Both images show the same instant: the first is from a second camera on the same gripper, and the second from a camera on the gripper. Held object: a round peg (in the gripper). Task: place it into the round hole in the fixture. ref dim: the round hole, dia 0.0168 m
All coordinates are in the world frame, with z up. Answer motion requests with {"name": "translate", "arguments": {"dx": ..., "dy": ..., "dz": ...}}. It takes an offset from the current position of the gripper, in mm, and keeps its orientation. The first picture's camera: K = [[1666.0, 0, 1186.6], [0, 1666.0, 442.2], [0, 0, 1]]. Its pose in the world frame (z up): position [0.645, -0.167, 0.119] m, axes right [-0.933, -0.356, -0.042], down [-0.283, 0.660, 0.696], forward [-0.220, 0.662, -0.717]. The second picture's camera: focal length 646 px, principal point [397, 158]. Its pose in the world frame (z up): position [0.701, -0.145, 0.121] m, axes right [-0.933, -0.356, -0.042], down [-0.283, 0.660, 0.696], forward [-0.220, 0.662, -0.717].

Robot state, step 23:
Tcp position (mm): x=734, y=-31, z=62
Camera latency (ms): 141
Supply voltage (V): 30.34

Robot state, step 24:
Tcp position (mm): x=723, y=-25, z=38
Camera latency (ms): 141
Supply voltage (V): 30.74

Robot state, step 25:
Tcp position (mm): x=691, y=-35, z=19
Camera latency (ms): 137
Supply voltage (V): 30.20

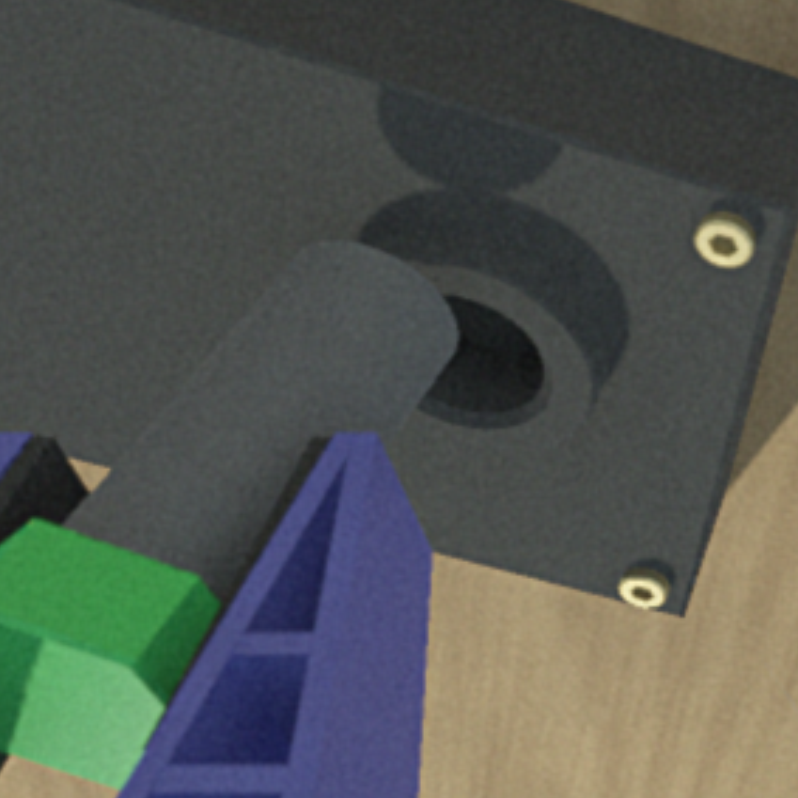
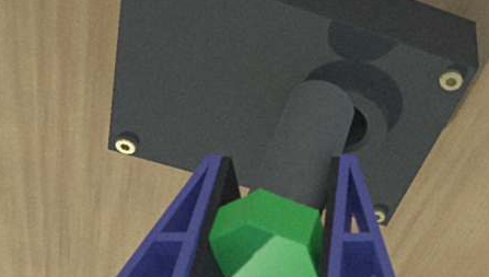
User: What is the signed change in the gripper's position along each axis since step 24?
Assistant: x=-32, y=-10, z=-19
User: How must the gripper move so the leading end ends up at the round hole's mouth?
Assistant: {"name": "translate", "arguments": {"dx": -7, "dy": 11, "dz": -6}}
